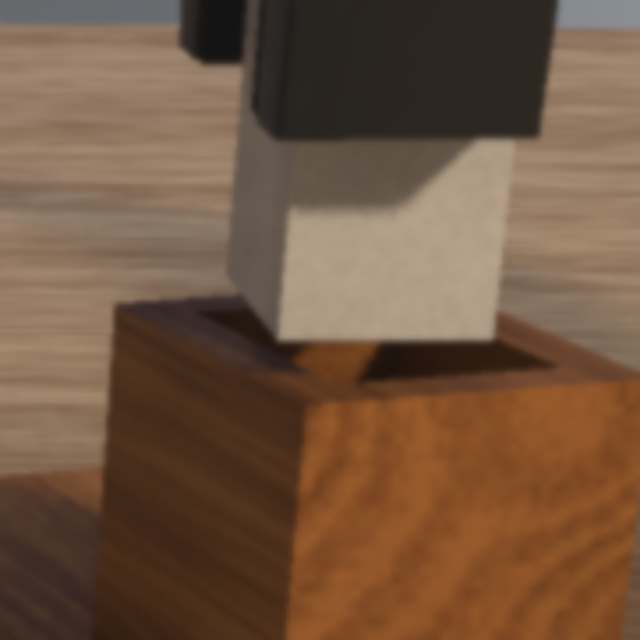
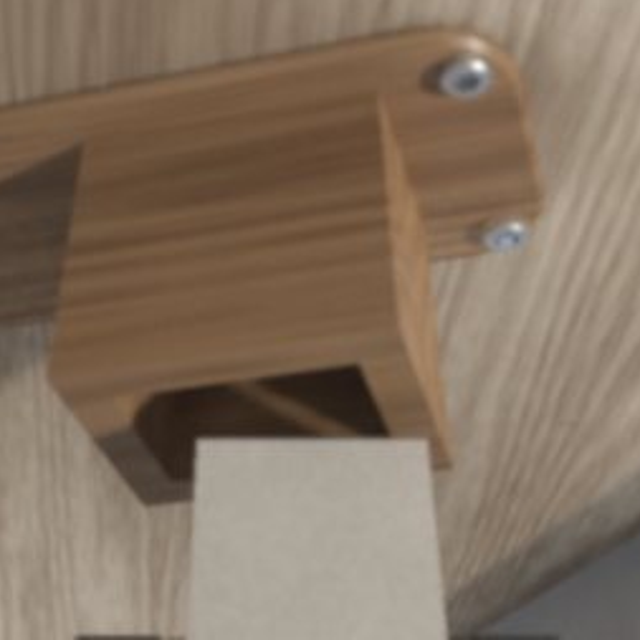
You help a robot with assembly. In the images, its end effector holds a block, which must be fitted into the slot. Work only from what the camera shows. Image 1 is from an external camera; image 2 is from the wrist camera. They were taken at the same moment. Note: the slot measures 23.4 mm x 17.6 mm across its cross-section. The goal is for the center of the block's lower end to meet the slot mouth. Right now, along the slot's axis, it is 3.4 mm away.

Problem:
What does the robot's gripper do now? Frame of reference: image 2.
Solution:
Turn the block 15.3° anticlockwise, as seen from its rear end. Move the block 4.8 mm to the left and 2.7 mm nearer to the camera. Then slide it straight in.
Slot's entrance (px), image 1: (372, 338)
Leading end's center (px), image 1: (354, 308)
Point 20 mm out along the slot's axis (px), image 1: (399, 60)
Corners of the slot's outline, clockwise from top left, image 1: (194, 311), (405, 297), (563, 367), (336, 384)
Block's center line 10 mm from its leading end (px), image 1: (367, 167)
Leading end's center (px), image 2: (310, 476)
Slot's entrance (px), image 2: (259, 426)
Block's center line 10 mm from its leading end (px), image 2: (313, 593)
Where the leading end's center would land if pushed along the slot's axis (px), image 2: (309, 440)
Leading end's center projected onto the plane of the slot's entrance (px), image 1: (350, 354)
